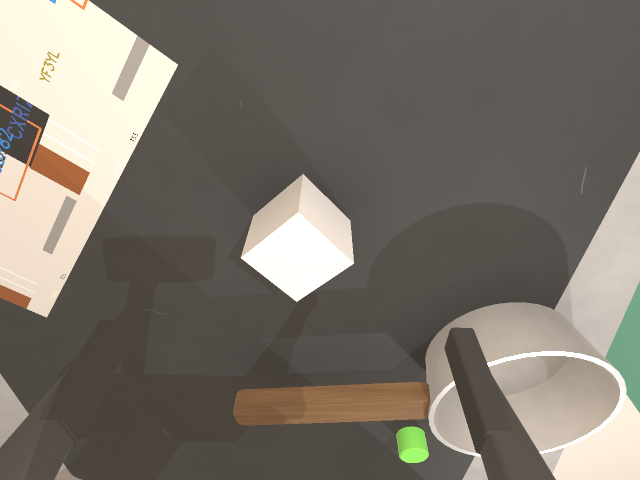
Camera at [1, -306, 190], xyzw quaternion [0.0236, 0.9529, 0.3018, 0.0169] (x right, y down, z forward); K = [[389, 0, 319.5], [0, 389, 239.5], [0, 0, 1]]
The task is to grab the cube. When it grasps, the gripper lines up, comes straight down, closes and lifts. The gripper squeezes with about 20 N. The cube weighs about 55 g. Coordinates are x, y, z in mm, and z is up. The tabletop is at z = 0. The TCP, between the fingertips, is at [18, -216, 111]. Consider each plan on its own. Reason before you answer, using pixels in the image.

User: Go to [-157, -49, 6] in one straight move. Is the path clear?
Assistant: Path of the gripper's tip: [287, 334] to [555, 371]
Height above the table: 111 mm to 6 mm
After 163 mm, a finger hits the pan at [599, 361].
Answer: No.

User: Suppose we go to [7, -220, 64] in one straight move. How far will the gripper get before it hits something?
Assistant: Path of the gripper's tip: [287, 334] to [323, 234]
Height above the table: 111 mm to 64 mm
Nothing is in the way.
Answer: All the way
